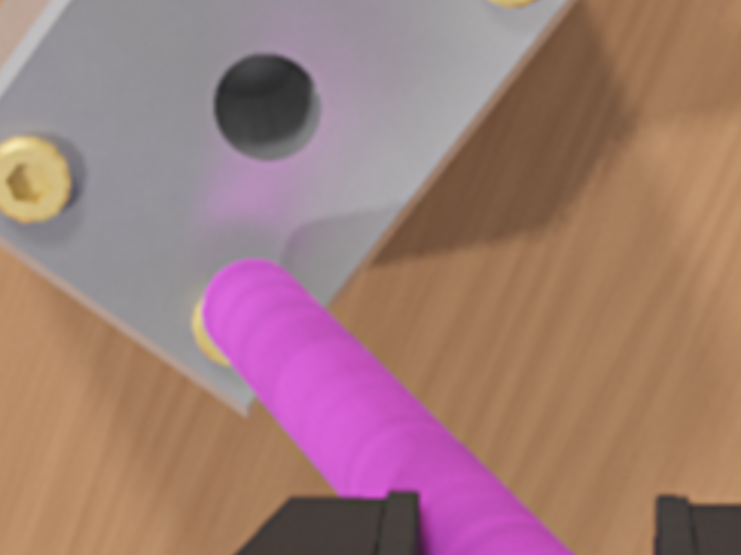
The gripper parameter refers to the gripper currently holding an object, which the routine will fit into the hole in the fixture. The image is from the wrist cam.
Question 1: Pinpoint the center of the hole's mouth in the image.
(267, 107)
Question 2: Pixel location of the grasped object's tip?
(252, 309)
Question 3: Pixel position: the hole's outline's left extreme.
(213, 110)
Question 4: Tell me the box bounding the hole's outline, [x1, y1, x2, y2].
[213, 52, 321, 161]
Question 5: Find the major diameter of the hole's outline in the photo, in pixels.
110 px
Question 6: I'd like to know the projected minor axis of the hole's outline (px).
106 px
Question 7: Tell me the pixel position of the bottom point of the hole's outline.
(271, 161)
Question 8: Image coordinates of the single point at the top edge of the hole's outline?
(263, 52)
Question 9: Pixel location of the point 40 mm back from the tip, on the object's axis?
(433, 506)
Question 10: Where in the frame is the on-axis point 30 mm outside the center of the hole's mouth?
(303, 220)
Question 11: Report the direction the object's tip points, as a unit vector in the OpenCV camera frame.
[-0.39, -0.43, 0.81]
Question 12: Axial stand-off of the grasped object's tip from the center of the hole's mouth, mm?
Hard to tell when looking along the axis: about 0 to 8 mm. A side view would help.
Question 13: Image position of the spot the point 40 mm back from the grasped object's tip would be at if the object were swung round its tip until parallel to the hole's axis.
(299, 523)
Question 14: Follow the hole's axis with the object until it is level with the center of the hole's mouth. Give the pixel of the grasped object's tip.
(247, 285)
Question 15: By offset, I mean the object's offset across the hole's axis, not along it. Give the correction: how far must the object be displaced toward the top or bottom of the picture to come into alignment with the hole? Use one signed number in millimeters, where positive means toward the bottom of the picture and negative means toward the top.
-12.8 mm
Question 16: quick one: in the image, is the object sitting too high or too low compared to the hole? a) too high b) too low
b
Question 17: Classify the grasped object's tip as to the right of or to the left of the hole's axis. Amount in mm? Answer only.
left, 2.4 mm
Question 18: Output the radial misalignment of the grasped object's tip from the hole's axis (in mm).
13.0 mm
